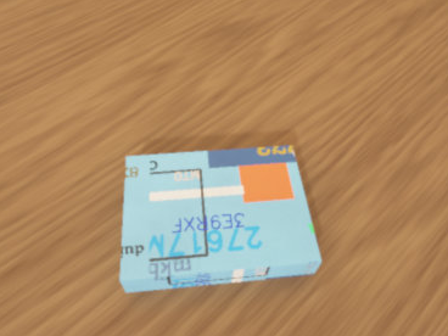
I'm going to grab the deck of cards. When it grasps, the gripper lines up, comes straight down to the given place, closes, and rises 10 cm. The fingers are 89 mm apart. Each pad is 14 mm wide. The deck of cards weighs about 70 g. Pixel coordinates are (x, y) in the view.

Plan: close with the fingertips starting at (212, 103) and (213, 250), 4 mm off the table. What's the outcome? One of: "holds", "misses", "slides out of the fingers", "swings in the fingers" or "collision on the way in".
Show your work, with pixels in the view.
Way in: a finger hits the deck of cards at (201, 241).
Answer: collision on the way in
